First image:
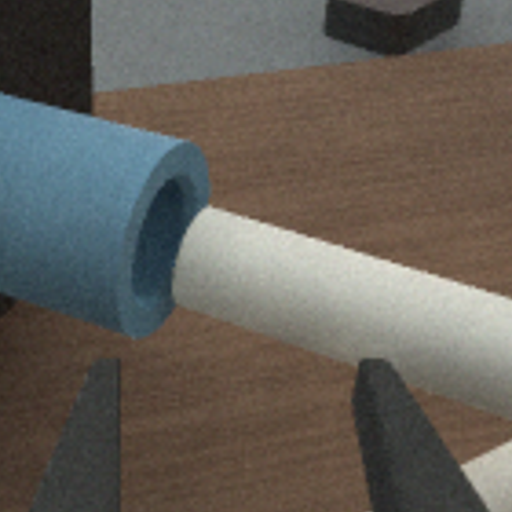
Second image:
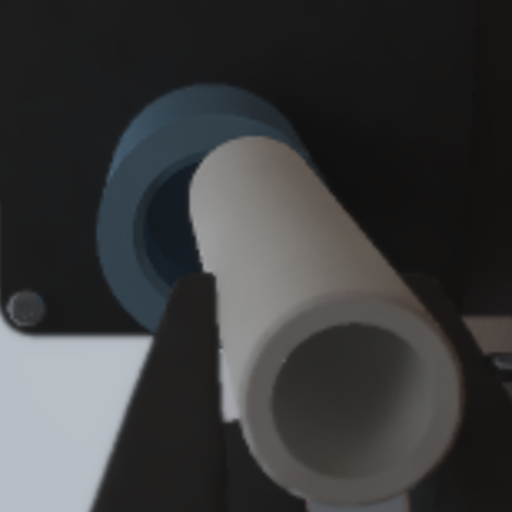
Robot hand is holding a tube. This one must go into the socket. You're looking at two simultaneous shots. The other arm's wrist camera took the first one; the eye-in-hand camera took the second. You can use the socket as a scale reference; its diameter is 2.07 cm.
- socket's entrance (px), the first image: (165, 242)
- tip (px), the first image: (195, 256)
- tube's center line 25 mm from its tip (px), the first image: (330, 300)
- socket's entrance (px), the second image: (216, 234)
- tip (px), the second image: (252, 200)
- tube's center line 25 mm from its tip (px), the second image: (268, 231)
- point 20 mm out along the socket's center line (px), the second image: (219, 260)
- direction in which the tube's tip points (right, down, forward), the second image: [0.00, -0.24, 0.97]
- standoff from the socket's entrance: 3.3 mm
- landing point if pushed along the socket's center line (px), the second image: (251, 196)
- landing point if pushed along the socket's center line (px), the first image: (179, 251)
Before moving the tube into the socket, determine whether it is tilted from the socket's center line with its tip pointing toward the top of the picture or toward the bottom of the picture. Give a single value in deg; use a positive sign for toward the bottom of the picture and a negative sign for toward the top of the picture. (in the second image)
0.1
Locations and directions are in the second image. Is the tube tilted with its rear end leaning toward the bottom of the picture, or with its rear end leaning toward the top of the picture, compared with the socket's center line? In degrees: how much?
up, 0.1°
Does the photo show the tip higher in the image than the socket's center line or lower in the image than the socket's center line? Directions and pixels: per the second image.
higher
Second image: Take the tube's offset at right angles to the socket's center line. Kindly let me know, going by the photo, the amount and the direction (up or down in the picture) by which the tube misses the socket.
Up, 5.4 mm
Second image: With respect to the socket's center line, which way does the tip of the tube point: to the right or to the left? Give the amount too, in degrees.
left, 1.8°
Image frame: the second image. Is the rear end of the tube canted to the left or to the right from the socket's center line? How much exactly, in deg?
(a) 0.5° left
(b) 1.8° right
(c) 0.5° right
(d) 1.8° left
b
